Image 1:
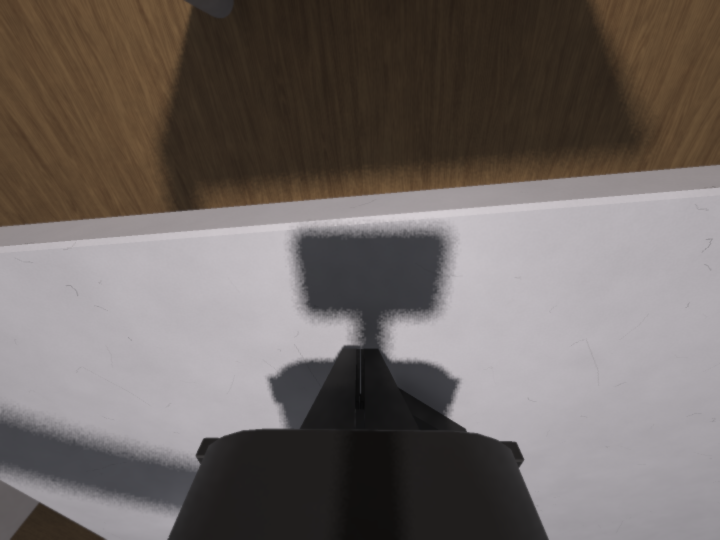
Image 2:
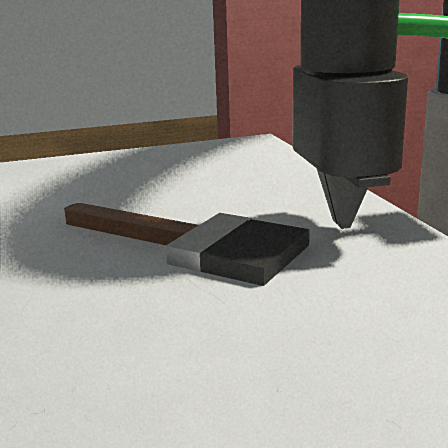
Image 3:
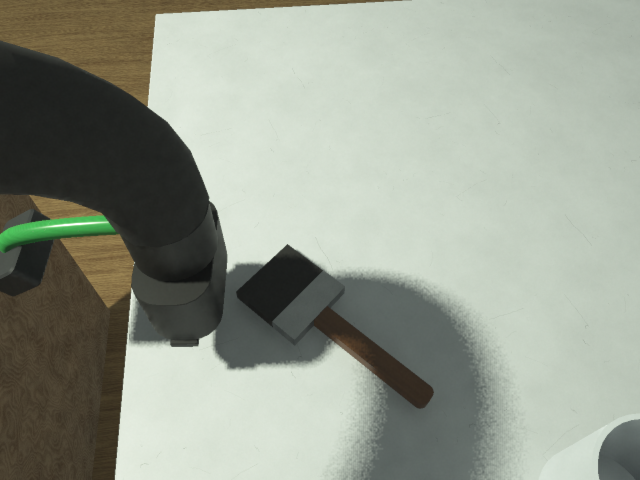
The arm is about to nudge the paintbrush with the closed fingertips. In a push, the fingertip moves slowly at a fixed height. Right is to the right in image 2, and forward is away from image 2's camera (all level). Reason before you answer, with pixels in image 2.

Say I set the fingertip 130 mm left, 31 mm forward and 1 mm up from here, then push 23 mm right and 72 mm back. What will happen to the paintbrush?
Center of mass: [199, 238]
Path: [163, 214] to [189, 252]
Looking along the push, its line passes 12 mm right of the center of mass.
Pushing on the right turns it counterclockwise.
Answer: It slides, and turns counterclockwise by about 35° (seen from above).
